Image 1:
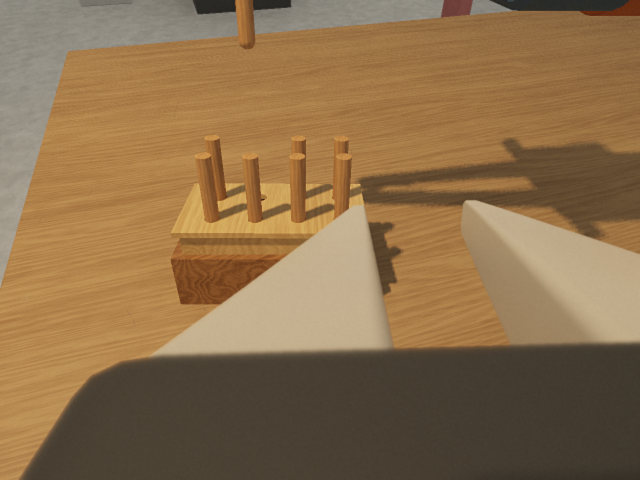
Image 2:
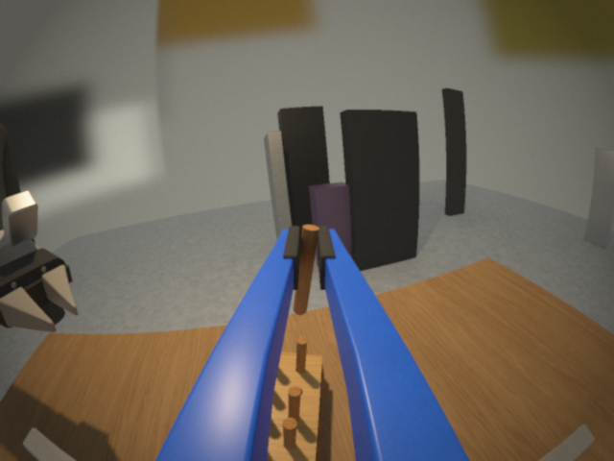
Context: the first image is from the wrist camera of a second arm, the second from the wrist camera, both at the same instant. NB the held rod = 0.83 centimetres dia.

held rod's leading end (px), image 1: (247, 49)
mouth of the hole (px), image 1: (259, 197)
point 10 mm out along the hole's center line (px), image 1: (258, 183)
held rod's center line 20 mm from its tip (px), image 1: (244, 4)
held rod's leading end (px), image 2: (299, 313)
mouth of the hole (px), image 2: (297, 391)
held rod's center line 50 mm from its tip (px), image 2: (309, 236)
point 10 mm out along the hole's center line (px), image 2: (297, 385)
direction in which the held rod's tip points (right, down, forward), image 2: [-0.12, 0.93, 0.34]
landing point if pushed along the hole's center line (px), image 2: (296, 391)
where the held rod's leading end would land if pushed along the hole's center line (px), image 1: (259, 198)
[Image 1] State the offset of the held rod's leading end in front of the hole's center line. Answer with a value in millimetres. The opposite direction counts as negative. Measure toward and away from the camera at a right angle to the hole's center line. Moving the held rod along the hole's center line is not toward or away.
1.0
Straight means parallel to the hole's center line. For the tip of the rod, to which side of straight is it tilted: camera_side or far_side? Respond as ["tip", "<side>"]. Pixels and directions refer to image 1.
["tip", "camera_side"]
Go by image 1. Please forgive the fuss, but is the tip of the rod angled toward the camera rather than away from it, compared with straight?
Yes
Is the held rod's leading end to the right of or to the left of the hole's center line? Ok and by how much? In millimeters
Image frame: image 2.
left, 1.0 mm
